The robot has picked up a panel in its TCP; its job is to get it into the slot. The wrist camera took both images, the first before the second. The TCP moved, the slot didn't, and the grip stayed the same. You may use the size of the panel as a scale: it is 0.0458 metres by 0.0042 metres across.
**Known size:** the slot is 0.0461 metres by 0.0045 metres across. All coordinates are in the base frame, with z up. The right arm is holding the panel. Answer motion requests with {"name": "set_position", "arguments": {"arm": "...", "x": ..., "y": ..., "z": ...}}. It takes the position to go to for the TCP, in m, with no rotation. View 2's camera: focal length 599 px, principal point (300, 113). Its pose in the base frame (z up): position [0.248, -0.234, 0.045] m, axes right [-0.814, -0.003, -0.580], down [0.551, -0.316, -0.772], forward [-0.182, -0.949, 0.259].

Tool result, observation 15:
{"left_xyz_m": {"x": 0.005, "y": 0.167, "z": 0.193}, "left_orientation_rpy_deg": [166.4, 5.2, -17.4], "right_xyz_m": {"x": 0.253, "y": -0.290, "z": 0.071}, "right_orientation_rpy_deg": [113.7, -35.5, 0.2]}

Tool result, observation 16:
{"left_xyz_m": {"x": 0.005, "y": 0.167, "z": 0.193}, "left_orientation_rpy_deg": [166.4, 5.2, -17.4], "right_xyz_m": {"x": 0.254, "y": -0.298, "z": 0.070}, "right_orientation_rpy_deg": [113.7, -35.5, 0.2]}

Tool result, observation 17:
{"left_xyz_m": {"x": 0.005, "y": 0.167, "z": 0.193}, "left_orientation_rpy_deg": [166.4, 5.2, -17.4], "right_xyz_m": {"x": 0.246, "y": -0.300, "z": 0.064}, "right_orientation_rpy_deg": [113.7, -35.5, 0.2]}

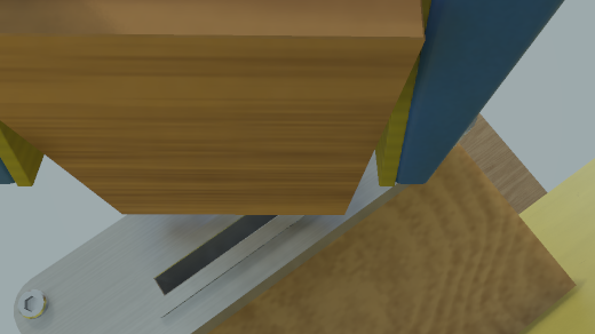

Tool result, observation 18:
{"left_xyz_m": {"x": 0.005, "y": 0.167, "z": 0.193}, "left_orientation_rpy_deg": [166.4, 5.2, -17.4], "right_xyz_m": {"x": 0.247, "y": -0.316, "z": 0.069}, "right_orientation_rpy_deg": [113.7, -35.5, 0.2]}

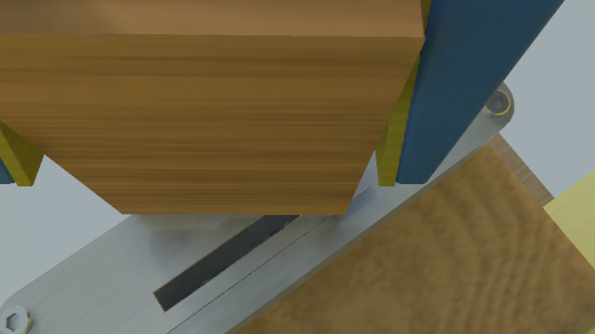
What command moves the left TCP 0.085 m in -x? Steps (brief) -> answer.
Now at {"x": 0.005, "y": 0.167, "z": 0.193}
Move by {"x": -0.085, "y": 0.000, "z": 0.000}
x: 0.005 - 0.085 = -0.080
y: 0.167 + 0.000 = 0.167
z: 0.193 + 0.000 = 0.193
So: {"name": "set_position", "arguments": {"arm": "left", "x": -0.080, "y": 0.167, "z": 0.193}}
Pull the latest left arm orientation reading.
[166.4, 5.2, -17.4]
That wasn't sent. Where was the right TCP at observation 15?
{"x": 0.253, "y": -0.290, "z": 0.071}
